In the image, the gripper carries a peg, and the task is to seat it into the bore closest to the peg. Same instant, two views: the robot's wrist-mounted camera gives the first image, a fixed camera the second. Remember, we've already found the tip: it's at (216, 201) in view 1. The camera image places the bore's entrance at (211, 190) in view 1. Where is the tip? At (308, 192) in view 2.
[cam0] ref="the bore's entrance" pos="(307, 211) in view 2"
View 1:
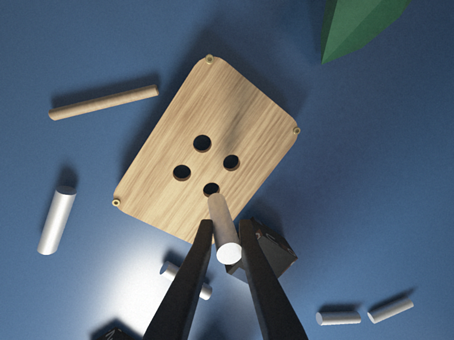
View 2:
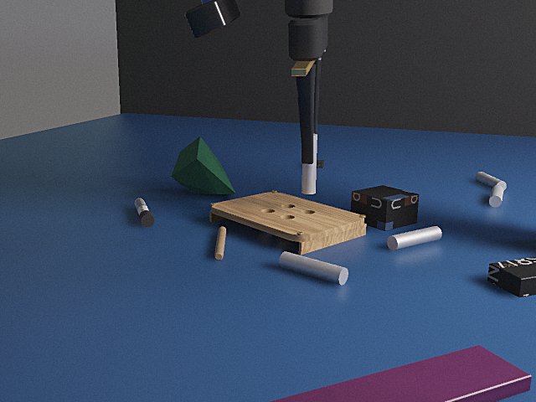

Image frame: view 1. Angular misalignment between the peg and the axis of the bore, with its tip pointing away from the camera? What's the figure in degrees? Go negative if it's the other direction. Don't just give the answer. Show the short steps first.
If it were straight, the peg would be seen about 29° from end-on
It's seen about 29° from end-on
Its tail end leans 29 - 29 = 0°
Answer: 0
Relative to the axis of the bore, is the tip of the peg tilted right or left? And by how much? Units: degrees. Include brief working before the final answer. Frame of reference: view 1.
Tip at (216, 201)
50 mm back along its center line: (227, 246)
If it were straight, that would be at (229, 246)
The difference has a component of 1.6 px left
At about 1.91 px/mm, that's 1.6 / 1.91 = 0.8 mm
Its tail end leans asin(0.8 / 50) = 1° that way, so its tip points right
Answer: Right, 1 degree
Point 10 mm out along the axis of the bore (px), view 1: (213, 196)
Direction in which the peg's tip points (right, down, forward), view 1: [-0.17, -0.35, 0.92]
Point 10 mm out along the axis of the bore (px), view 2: (308, 201)
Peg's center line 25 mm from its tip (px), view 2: (309, 167)
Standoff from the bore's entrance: 18.8 mm
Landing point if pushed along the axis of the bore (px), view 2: (307, 211)
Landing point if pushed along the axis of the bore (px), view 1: (213, 190)
